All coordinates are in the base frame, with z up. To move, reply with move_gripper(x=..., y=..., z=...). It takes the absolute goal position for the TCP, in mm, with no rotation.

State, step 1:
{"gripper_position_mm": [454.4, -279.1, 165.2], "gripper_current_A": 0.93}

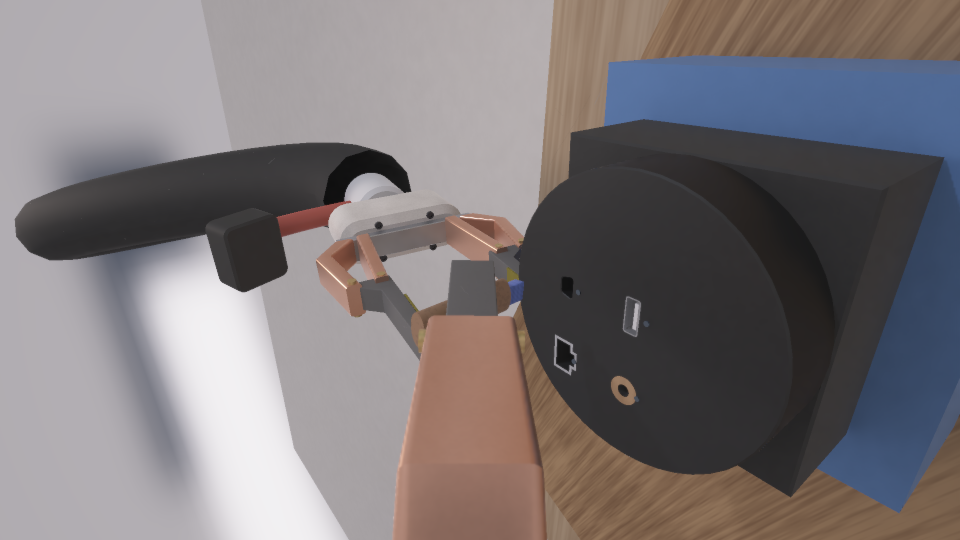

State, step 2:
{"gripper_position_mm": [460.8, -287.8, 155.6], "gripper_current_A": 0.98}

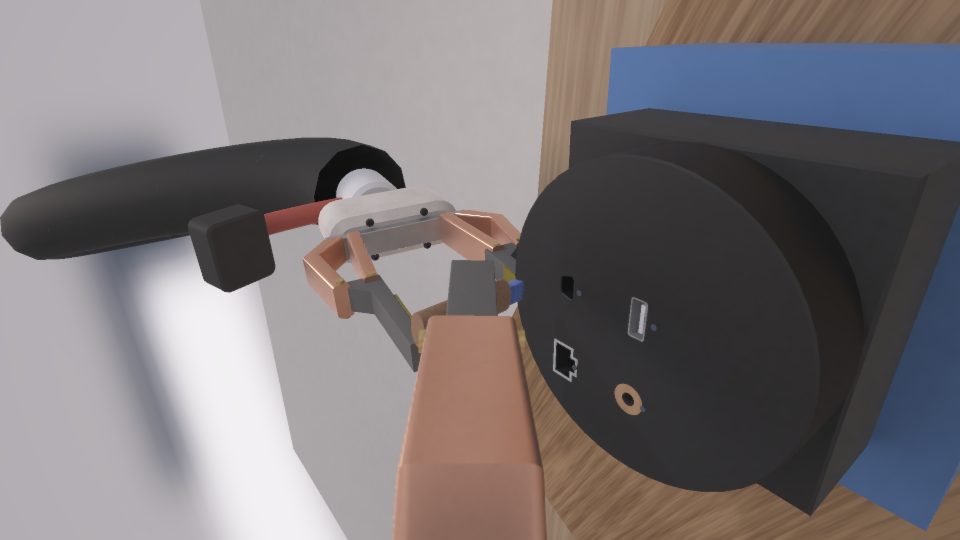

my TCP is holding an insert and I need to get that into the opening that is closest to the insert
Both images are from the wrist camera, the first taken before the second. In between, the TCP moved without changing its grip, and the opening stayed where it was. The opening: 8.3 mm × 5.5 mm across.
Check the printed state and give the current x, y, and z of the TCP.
[460.8, -287.8, 155.6]
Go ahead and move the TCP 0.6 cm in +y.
move_gripper(x=460.8, y=-281.8, z=155.6)
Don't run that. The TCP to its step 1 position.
move_gripper(x=454.4, y=-279.1, z=165.2)
